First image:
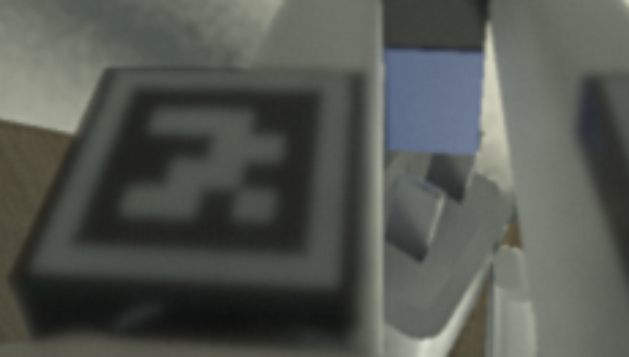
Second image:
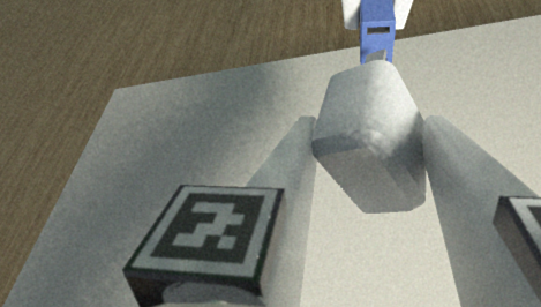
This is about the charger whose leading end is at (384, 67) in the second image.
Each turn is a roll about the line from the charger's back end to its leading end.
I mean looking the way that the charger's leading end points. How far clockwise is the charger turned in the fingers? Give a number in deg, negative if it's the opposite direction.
-28
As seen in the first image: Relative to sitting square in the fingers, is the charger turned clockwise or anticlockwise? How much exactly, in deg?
Clockwise, 28 deg
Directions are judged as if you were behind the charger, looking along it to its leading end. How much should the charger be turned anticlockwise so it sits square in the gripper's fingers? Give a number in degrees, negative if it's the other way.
-28
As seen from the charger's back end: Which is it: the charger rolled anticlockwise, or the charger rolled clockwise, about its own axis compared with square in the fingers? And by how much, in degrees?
Anticlockwise, 28 deg
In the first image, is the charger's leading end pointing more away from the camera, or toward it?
Toward
